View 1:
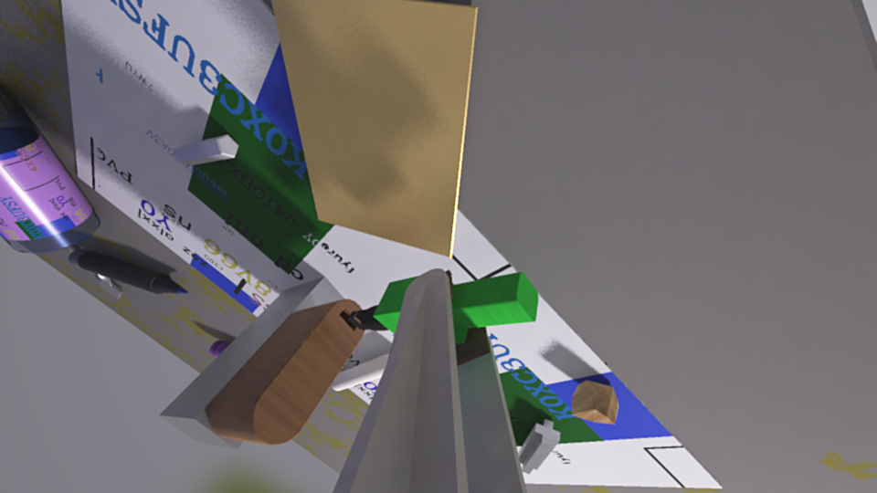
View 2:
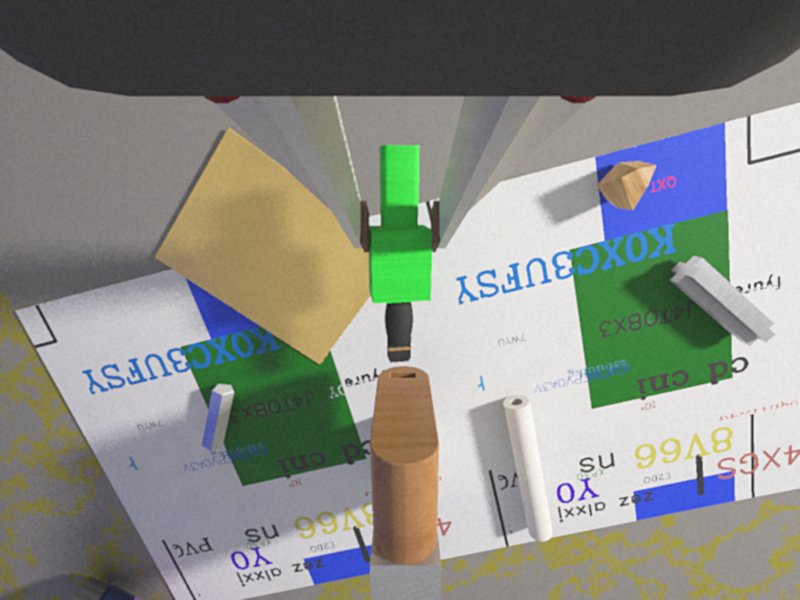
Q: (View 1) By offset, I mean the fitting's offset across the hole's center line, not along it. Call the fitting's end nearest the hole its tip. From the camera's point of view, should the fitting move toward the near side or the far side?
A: Toward the far side.

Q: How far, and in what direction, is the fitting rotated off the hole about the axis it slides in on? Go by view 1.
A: 9.2 degrees counterclockwise

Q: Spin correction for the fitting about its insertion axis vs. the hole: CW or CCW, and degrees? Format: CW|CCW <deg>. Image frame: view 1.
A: CW 9.2

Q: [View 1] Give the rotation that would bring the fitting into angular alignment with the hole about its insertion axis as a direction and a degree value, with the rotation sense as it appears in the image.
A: clockwise 9.2 deg

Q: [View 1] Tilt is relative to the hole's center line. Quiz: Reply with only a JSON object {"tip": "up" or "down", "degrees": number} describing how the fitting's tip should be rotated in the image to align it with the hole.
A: {"tip": "down", "degrees": 1.8}

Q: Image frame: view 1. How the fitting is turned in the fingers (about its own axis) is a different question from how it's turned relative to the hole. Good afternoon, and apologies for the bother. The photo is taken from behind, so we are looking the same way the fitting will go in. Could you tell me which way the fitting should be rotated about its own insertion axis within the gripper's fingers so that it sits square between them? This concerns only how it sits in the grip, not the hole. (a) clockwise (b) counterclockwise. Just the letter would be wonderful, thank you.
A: a

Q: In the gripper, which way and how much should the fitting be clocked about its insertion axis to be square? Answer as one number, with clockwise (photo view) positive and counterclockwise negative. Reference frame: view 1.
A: 9.2°

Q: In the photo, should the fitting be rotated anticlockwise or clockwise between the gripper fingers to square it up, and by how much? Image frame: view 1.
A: It should be rotated 9.2° clockwise between the fingers.

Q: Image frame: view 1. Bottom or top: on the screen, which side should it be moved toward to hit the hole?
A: top

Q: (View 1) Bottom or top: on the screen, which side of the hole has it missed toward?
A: bottom

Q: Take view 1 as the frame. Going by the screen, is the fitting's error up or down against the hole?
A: The error is down on the screen.
